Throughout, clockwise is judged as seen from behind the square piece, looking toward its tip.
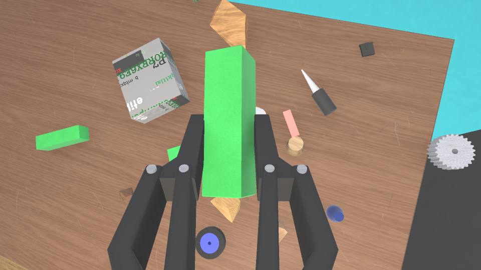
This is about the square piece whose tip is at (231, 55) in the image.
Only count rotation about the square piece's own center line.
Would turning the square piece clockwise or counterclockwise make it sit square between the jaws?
Clockwise
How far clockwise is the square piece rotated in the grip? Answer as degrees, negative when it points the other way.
-22
